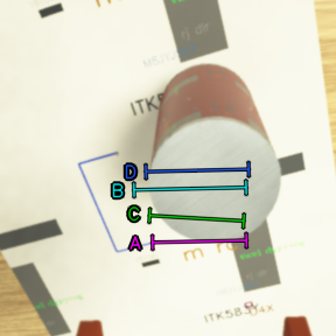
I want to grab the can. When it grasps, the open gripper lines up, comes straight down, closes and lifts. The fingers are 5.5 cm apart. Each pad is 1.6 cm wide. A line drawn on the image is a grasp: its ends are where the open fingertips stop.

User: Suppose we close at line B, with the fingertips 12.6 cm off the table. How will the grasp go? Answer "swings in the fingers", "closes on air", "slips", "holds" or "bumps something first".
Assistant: closes on air
